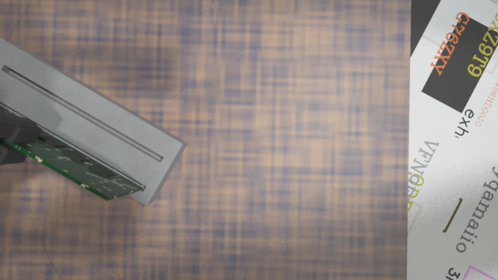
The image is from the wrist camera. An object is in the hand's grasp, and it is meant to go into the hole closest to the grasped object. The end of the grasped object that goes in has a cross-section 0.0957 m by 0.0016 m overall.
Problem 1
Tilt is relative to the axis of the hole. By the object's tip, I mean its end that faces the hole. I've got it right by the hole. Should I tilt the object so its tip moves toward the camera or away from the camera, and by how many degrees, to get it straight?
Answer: Tip toward the camera, 2°
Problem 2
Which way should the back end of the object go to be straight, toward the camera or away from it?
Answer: Away from the camera, by 2°.
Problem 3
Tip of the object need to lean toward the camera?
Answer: Yes
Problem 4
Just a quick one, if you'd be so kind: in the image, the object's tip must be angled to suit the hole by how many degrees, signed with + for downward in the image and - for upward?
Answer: -3°
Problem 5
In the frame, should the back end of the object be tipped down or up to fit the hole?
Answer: down
